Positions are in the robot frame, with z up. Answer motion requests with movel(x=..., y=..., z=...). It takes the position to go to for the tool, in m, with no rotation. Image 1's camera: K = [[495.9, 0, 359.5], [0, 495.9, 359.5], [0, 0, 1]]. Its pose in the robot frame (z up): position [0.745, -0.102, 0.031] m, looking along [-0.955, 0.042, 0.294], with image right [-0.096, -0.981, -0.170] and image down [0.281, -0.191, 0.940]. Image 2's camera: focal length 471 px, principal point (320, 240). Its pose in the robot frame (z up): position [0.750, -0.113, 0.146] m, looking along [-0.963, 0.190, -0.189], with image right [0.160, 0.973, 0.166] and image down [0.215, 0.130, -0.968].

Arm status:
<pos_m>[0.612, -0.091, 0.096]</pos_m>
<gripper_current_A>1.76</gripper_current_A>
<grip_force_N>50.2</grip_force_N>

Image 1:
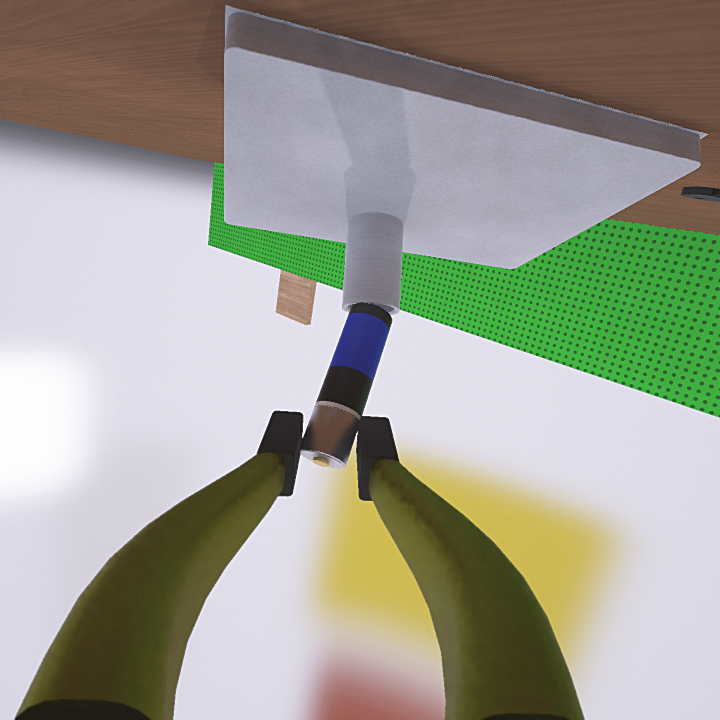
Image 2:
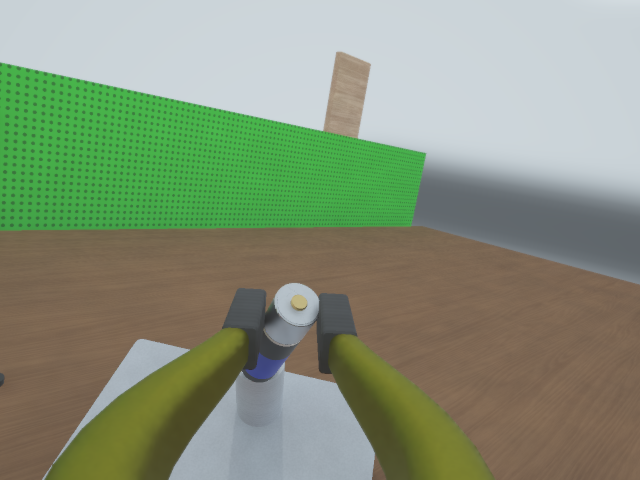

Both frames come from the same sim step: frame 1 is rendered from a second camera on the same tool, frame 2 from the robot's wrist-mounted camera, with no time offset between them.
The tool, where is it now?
[0.612, -0.091, 0.096]
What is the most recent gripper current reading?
1.76 A
